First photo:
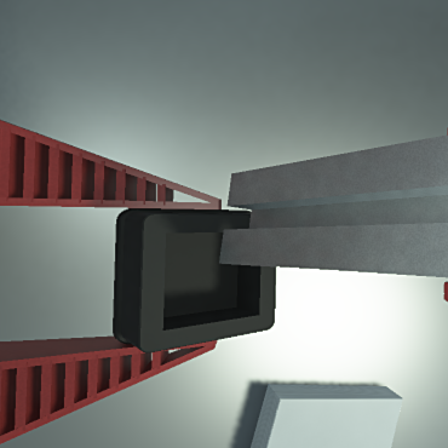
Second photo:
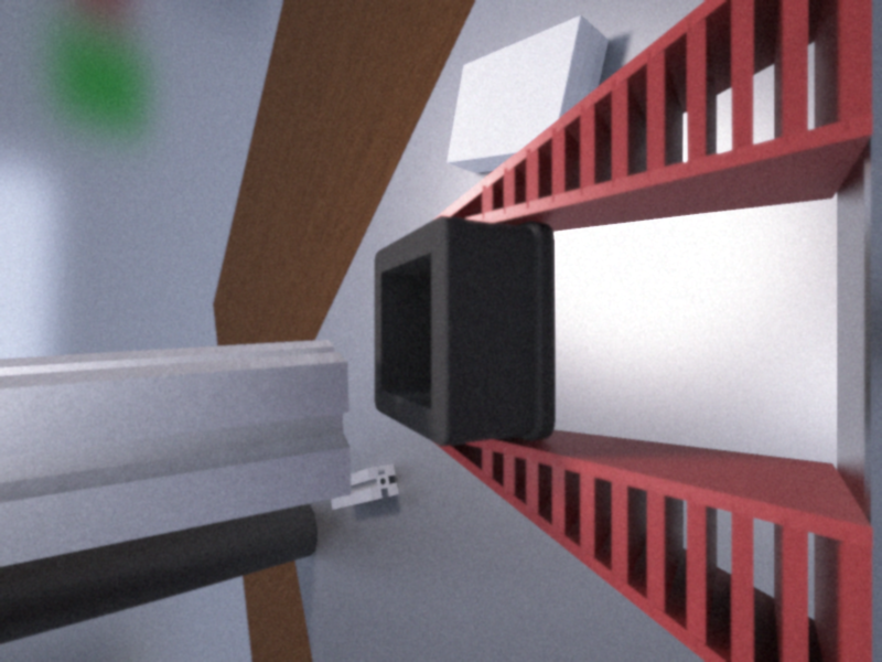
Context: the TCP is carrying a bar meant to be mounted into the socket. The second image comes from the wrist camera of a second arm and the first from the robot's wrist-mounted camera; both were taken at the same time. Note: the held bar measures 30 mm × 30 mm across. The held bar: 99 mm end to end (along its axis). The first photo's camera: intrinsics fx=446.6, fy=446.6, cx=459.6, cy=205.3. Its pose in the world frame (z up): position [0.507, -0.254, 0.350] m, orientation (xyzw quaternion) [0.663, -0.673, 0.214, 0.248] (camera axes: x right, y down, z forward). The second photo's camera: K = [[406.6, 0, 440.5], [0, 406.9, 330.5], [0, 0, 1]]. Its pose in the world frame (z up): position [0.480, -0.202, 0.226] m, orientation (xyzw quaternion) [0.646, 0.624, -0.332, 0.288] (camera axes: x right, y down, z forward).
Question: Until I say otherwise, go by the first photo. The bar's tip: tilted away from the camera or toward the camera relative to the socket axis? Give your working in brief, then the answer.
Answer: If it were straight, the bar would be seen about 26° from end-on
It's seen about 30° from end-on
Its rear end leans 30 - 26 = 4° away from the camera, so its tip points toward the camera
=> Toward

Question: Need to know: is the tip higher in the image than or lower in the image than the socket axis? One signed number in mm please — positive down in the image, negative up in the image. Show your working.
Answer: Tip at (267,223), socket at (216,277)
Gap along the axis ≈ 12.3 mm
Pushed straight in, it lands at (251,222)
Its miss has a component of 59.5 px up in the image
Scale that way ≈ 2.79 px/mm
Offset = 59.5 / 2.79 = 21.3 mm
=> -21.3

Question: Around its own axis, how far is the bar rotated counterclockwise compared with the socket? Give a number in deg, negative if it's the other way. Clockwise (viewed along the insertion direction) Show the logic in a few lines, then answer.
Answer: Across its tip, its midline runs from (262,265) to (272,182)
Matched to the socket, that would run from (267,265) to (267,181)
So it's rolled about 8° clockwise
=> -8

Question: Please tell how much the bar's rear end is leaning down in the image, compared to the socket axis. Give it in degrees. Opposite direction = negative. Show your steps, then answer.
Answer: Tip at (267,223)
50 mm back along its center line: (362,219)
If it were straight, that would be at (352,228)
The difference has a component of 11.2 px up in the image
At about 3.48 px/mm, that's 11.2 / 3.48 = 3.2 mm
Its rear end leans asin(3.2 / 50) = 4° that way, so its tip points down in the image
=> -4

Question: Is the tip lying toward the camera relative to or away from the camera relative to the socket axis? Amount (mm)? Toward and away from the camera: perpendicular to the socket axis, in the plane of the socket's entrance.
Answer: 8.0 mm away

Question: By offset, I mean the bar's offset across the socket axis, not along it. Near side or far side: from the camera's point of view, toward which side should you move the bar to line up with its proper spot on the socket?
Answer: Near side
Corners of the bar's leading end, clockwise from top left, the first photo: (231,173), (308,190), (299,267), (219,263)
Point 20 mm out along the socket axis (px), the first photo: (241,283)
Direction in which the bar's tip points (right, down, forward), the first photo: [-0.80, 0.05, 0.59]
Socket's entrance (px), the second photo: (402,330)
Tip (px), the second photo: (338,408)
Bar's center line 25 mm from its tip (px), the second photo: (225,422)
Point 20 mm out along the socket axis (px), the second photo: (315,330)
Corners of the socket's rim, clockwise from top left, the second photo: (381,272), (431,252), (431,409), (381,389)
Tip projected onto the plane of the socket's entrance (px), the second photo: (385,404)

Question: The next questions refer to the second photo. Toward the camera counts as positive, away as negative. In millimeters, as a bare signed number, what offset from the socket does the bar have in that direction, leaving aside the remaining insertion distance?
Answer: -13.9

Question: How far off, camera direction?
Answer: 13.9 mm too far from the camera.

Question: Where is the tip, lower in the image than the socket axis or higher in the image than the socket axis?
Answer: Lower
